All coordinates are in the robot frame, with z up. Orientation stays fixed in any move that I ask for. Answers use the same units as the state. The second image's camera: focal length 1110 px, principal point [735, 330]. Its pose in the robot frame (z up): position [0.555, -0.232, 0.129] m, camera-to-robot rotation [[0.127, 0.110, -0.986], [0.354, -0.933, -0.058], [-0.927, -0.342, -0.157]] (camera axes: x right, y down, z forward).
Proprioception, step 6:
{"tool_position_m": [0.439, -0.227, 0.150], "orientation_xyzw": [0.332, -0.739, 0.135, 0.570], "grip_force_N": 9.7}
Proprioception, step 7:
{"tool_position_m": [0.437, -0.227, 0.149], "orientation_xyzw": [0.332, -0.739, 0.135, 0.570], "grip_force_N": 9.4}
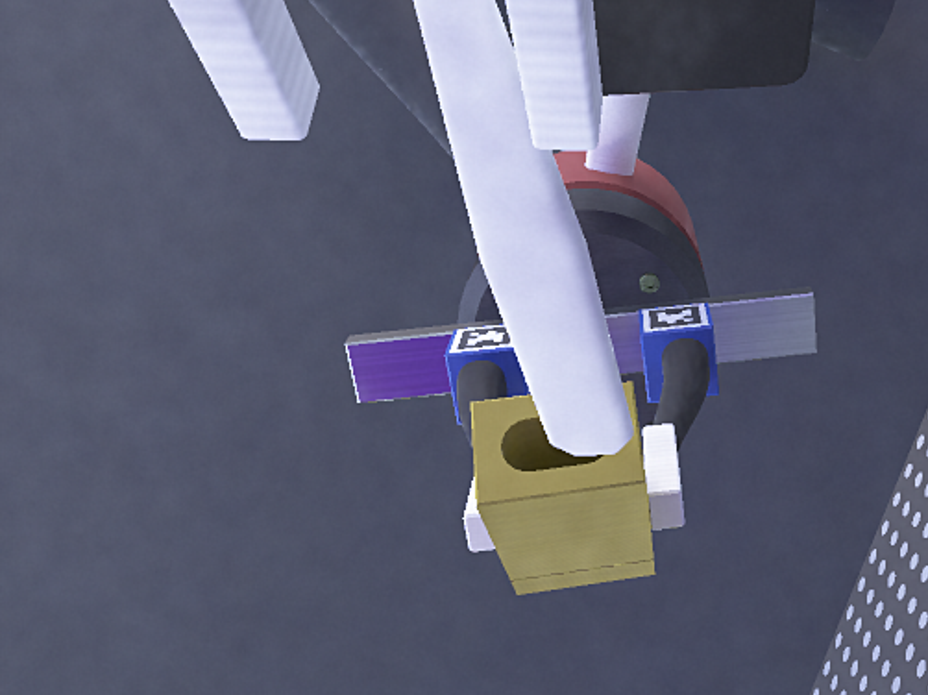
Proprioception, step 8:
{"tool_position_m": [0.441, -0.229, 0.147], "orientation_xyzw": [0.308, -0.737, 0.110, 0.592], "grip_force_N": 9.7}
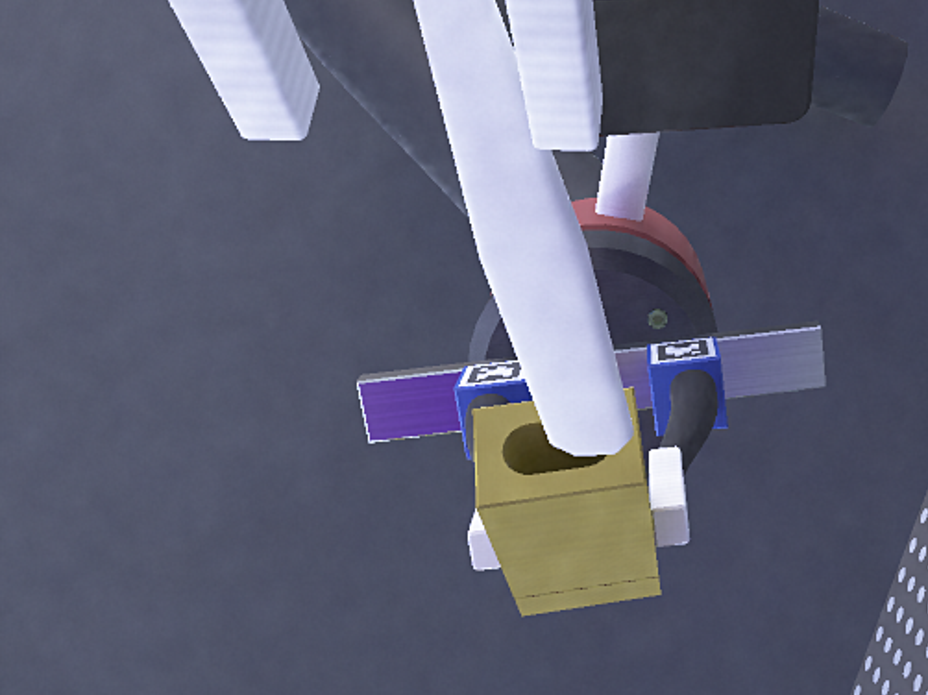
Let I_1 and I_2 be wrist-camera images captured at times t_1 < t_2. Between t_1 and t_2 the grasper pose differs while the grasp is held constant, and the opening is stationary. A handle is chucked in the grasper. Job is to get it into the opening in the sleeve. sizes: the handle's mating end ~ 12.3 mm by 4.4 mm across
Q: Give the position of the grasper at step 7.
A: [0.437, -0.227, 0.149]
